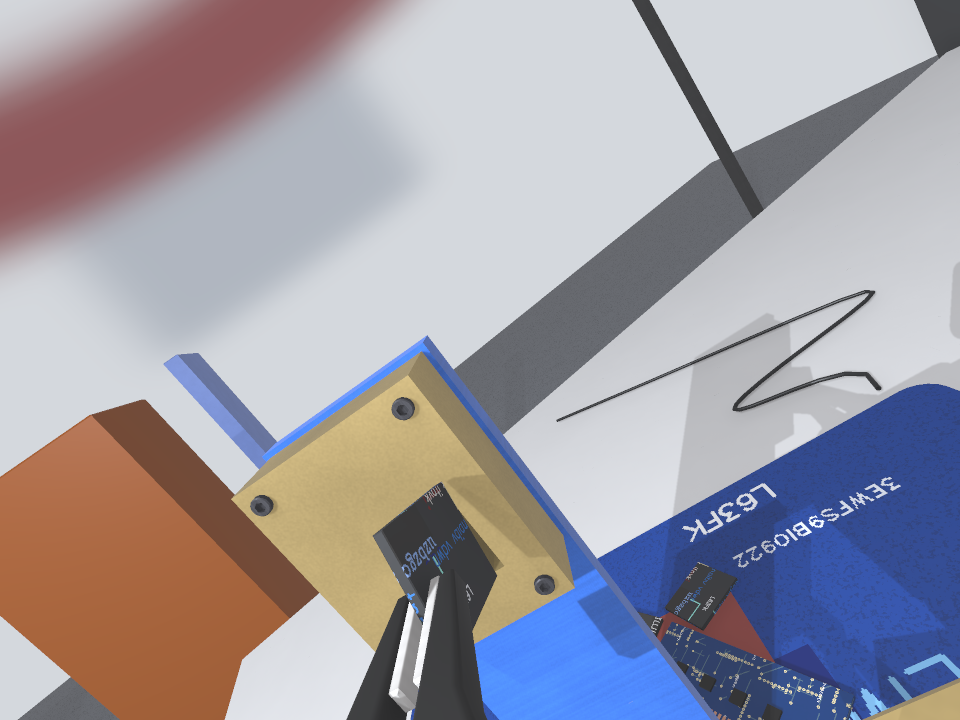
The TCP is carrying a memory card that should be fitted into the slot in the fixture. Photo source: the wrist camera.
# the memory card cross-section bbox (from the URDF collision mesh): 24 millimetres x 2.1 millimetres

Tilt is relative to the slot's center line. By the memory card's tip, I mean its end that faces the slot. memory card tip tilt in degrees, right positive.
13

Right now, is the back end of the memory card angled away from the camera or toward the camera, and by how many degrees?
Toward the camera, 14 degrees

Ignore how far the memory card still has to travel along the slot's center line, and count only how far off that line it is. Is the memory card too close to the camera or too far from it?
Too close

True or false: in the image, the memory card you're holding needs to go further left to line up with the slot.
False

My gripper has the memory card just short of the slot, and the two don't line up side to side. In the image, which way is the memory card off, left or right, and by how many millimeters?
Left, 1.0 mm
